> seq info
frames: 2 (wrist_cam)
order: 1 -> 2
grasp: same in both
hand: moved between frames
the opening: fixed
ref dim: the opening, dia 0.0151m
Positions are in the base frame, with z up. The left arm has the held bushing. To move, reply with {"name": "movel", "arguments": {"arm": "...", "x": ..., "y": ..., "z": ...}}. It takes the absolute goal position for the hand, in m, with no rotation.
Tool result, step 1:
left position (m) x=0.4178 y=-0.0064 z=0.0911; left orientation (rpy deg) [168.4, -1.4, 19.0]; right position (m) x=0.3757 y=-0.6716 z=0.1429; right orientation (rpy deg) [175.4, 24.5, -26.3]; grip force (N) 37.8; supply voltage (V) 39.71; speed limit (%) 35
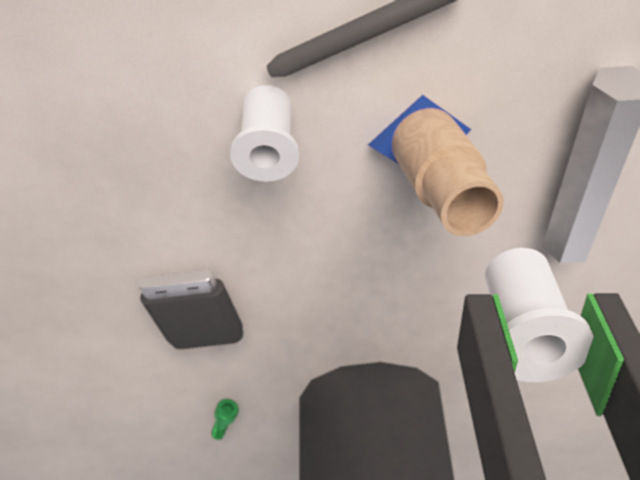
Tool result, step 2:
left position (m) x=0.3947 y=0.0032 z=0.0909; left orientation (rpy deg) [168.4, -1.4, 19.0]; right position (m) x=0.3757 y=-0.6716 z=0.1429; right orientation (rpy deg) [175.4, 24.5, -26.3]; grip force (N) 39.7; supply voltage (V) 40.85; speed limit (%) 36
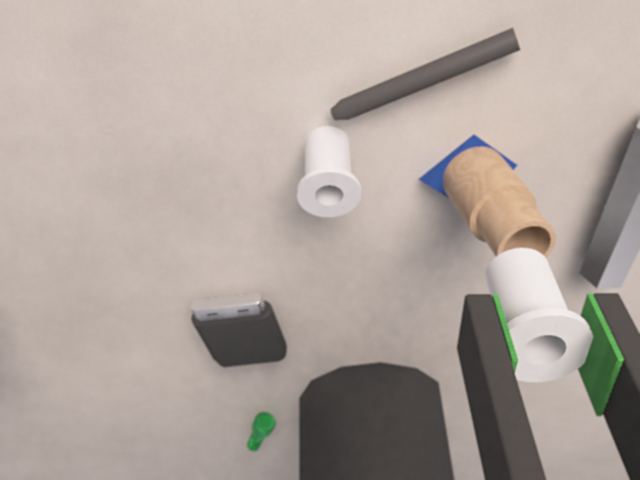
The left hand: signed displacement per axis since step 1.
x=-0.0231 y=0.0096 z=-0.0002
